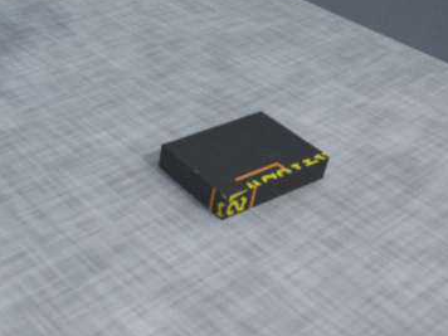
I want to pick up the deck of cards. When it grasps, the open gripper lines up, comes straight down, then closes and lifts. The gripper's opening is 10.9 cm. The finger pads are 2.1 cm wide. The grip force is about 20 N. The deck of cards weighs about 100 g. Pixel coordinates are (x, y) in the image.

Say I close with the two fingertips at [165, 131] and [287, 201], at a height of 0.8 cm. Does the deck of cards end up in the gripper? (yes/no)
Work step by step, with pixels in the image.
Way in: clear.
The fingers overlap it by 1.2 cm from their tips.
Width at the pads: 7.4 cm
Once gripped, the pads press on it about 10° from head-on.
Weight: about 100 g
Center of mass: [242, 161], 1.2 cm horizontally from the middle of where it's gripped
The pads can hold that.
Answer: yes
